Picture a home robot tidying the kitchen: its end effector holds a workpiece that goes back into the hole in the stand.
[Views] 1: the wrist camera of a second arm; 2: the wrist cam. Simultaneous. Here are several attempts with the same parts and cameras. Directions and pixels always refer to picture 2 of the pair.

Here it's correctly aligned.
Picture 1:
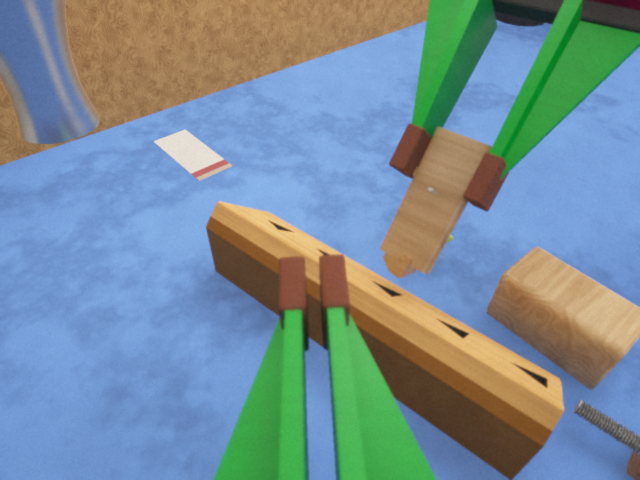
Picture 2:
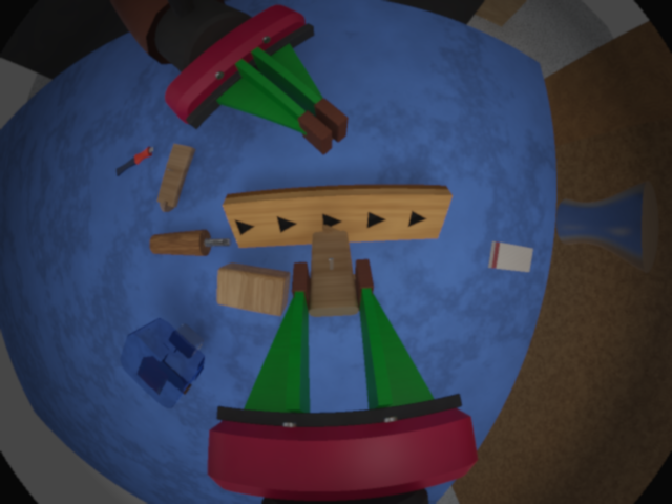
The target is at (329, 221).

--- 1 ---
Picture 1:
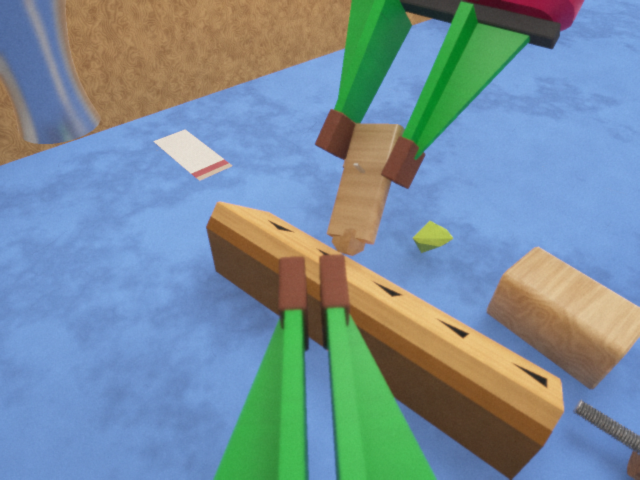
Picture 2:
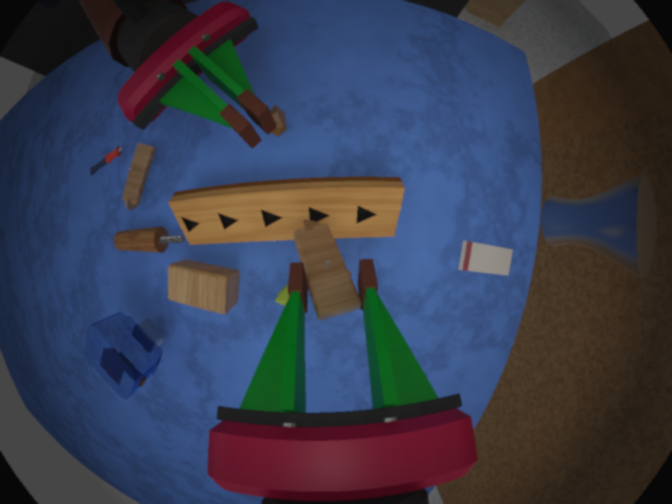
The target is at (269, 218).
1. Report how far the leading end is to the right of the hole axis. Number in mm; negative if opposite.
23.7

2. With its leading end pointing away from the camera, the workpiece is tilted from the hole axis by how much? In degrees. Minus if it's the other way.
-8

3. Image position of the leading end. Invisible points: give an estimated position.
(307, 222)

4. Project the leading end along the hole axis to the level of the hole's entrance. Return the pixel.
(308, 217)

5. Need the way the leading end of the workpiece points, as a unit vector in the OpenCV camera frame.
[-0.33, -0.82, 0.47]

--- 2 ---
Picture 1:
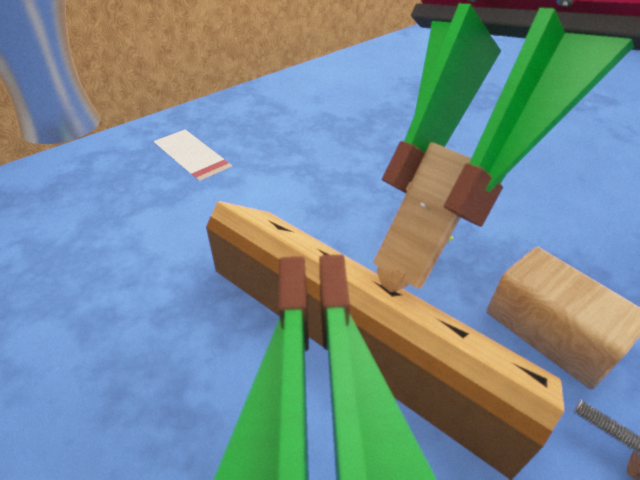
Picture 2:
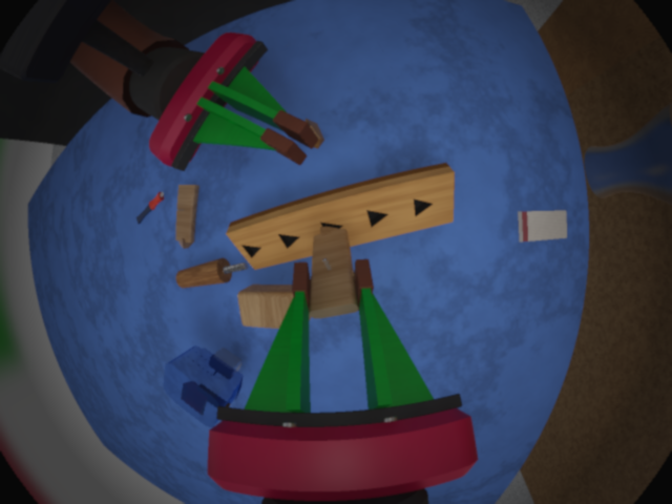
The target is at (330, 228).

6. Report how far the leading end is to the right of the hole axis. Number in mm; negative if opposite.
0.0

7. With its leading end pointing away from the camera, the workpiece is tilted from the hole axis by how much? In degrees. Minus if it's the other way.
0

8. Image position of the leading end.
(330, 229)

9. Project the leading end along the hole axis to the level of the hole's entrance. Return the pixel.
(330, 228)

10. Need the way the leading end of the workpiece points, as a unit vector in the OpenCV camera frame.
[-0.04, -0.73, 0.68]

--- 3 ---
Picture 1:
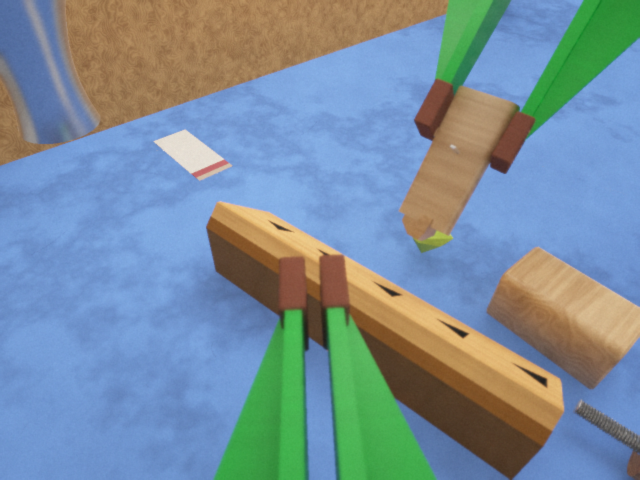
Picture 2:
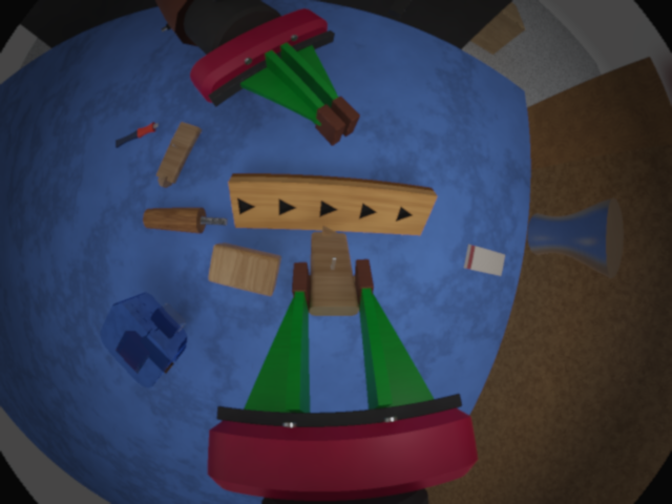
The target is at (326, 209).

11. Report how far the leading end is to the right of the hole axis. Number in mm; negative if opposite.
0.0

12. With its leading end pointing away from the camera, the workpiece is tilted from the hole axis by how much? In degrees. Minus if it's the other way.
0

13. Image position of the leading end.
(328, 230)

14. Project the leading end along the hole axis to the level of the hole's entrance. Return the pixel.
(326, 209)

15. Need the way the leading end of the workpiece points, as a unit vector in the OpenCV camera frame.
[-0.07, -0.71, 0.70]

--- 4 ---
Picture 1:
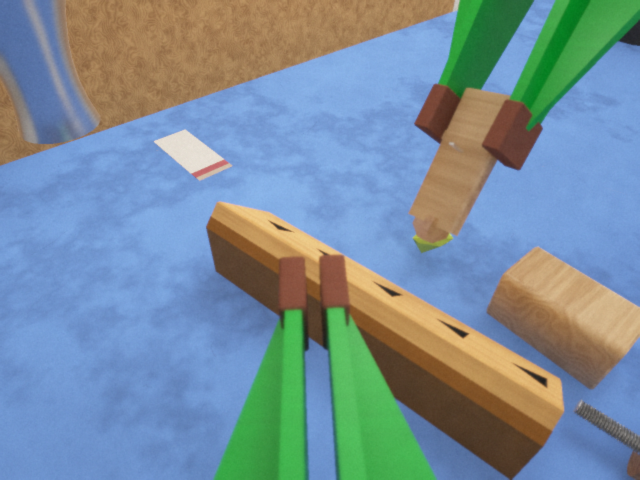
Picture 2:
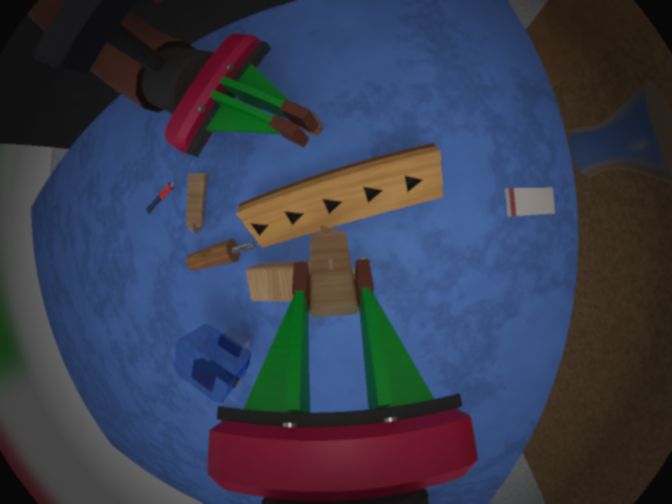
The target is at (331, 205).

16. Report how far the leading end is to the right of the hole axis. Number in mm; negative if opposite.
-3.3

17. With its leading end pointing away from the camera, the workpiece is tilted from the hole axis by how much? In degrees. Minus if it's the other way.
0

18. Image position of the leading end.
(327, 229)

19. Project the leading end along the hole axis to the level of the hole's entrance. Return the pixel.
(326, 206)

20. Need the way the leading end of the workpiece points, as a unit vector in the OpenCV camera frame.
[-0.07, -0.73, 0.68]
